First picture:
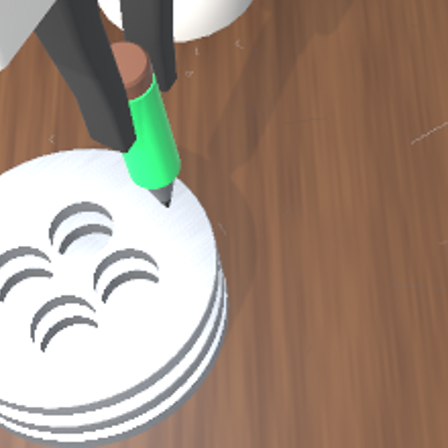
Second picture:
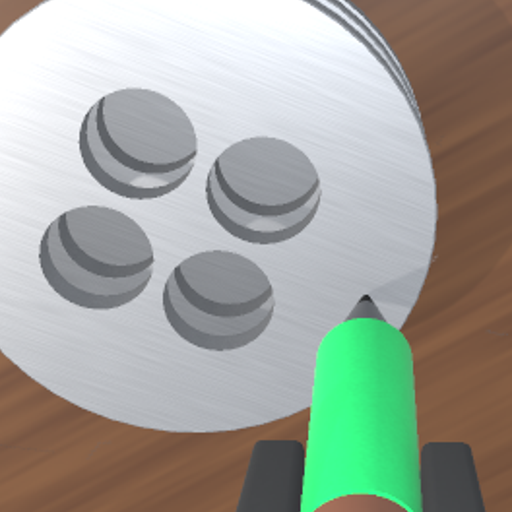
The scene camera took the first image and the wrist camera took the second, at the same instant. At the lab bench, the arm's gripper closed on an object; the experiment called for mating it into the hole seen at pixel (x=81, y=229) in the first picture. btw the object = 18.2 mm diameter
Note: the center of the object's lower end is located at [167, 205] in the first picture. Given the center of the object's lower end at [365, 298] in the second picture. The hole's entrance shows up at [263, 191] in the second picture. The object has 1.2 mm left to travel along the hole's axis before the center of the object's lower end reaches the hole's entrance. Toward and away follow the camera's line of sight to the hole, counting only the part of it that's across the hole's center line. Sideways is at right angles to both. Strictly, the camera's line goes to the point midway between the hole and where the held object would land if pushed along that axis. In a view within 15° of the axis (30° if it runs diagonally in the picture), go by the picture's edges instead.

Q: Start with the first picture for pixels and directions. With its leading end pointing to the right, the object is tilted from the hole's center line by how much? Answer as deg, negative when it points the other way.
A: 1

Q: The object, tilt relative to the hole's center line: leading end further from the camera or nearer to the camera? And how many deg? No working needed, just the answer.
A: 1° further

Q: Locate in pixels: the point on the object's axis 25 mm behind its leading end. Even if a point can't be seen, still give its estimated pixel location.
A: [155, 169]

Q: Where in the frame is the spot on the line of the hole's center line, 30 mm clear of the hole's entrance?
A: [64, 185]

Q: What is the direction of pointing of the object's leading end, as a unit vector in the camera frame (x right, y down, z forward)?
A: [0.07, 0.55, 0.83]

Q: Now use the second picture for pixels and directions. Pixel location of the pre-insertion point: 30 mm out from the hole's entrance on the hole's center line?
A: [251, 248]

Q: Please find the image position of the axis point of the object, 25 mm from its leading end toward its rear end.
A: [364, 355]

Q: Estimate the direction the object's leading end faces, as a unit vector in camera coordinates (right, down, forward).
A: [-0.02, -0.32, 0.95]

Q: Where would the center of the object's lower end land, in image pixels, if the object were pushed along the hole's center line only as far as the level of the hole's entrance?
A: [365, 296]

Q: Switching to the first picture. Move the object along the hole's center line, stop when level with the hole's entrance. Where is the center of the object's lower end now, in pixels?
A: [167, 207]

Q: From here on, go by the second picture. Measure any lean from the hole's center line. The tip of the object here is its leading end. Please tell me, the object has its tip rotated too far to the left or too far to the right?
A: Too far to the right.

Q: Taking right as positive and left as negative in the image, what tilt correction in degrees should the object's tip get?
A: -2°

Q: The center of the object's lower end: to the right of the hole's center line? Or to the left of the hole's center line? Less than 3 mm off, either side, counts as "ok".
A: Right
